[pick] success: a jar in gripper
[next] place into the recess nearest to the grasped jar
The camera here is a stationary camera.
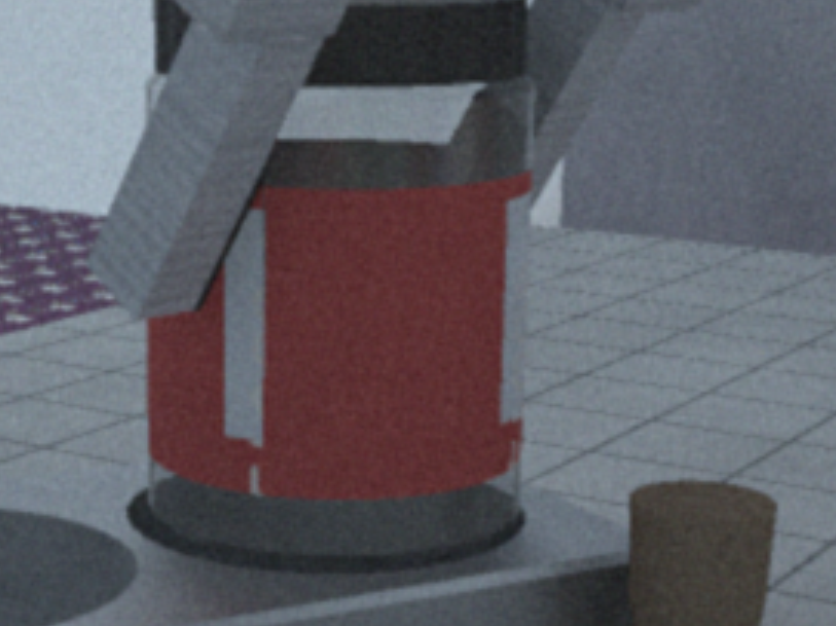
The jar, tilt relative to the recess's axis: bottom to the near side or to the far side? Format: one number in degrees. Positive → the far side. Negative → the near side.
0

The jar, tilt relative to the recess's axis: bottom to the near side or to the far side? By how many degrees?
0°

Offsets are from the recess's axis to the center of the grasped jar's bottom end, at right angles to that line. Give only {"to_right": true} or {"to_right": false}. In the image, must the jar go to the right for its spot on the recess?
{"to_right": false}

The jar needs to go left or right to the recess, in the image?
Left

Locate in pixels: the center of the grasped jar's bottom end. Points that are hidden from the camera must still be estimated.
[333, 509]

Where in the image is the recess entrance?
[325, 510]

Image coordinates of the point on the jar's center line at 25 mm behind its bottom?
[335, 364]

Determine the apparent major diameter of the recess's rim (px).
399

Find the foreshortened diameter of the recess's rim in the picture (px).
116

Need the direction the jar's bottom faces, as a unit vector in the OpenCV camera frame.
[0.00, 0.97, 0.25]

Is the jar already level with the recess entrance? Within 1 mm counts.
yes

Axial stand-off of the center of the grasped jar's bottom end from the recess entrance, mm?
0.2 mm

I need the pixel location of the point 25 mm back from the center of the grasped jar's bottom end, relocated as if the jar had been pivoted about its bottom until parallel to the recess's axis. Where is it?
[335, 364]

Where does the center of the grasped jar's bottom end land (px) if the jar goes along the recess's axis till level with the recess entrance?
[333, 510]
